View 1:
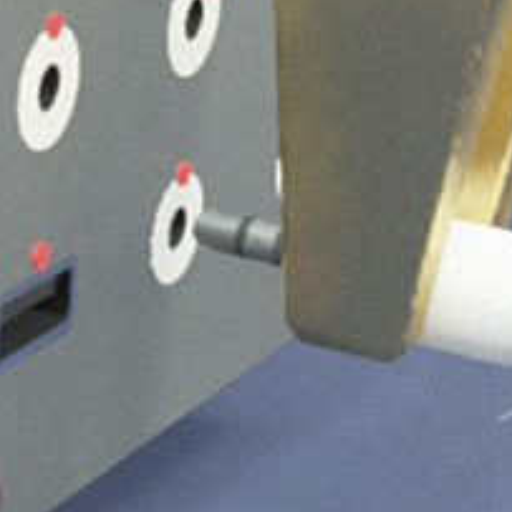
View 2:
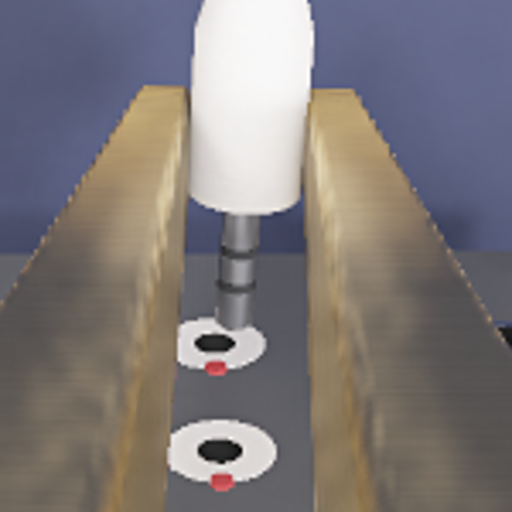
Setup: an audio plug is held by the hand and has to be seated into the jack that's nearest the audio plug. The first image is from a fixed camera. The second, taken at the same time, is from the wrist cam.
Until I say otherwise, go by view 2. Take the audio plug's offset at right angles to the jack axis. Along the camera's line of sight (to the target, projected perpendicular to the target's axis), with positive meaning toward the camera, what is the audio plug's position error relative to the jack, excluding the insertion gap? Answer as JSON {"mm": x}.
{"mm": 1.2}
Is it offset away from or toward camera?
Toward
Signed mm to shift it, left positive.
1.7 mm
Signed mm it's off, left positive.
-1.7 mm
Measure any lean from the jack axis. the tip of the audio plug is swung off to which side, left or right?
left
